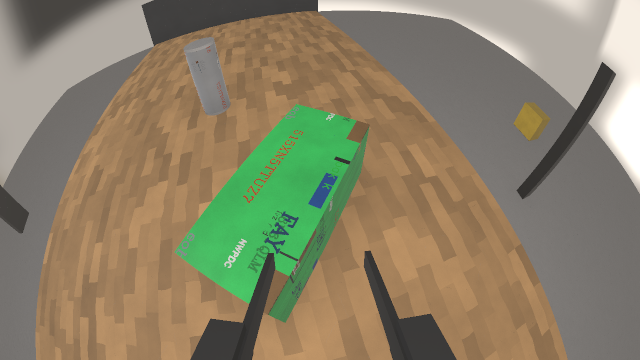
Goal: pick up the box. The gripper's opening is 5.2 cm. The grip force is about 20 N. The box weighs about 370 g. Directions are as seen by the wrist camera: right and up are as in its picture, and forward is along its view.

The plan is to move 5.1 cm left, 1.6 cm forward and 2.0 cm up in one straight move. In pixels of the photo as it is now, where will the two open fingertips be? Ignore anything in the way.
(206, 218) and (280, 219)

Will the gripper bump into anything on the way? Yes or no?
No
